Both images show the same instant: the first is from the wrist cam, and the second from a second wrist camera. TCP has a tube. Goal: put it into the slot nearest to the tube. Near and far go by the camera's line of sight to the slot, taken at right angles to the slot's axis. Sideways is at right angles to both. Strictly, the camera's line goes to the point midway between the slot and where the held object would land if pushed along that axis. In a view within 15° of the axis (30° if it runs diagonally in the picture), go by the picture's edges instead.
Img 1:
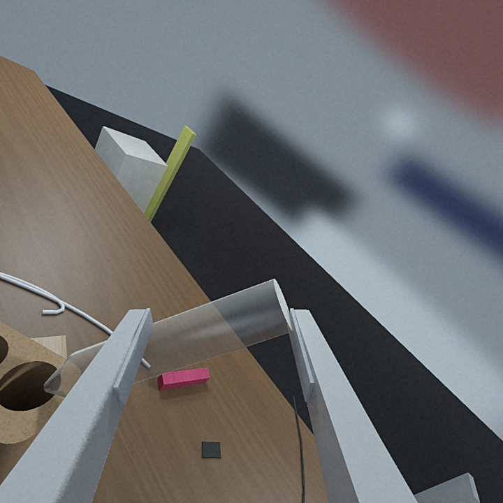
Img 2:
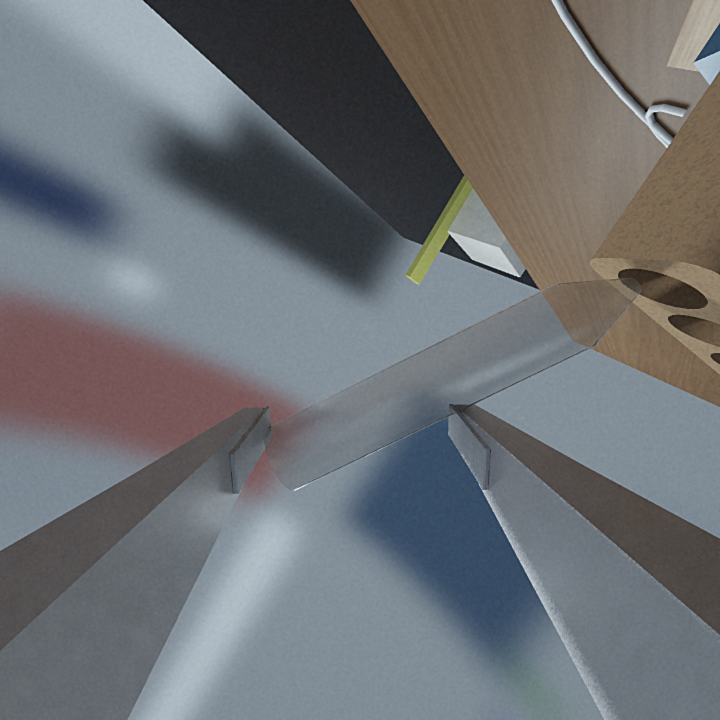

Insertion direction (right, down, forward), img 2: [0.50, -0.85, -0.16]
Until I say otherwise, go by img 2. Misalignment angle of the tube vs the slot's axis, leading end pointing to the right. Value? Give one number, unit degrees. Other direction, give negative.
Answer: +26
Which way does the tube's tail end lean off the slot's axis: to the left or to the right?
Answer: Left
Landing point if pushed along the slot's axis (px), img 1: (47, 389)
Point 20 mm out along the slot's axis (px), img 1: (39, 362)
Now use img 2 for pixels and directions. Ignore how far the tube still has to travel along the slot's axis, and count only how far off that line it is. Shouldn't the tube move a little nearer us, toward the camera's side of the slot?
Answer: No
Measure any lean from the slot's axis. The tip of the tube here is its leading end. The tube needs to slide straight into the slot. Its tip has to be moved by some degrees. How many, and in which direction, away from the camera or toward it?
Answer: 20 degrees, toward the camera.
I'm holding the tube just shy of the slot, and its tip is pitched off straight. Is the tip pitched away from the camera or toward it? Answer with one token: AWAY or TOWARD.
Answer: AWAY
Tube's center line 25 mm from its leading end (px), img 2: (559, 322)
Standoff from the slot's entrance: 4 mm
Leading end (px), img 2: (633, 285)
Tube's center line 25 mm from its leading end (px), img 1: (89, 371)
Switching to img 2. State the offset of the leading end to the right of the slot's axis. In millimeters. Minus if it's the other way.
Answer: -6
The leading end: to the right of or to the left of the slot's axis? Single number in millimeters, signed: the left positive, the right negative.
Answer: +6
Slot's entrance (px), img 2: (659, 289)
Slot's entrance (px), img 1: (30, 384)
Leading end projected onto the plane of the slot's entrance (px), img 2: (640, 275)
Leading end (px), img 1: (49, 386)
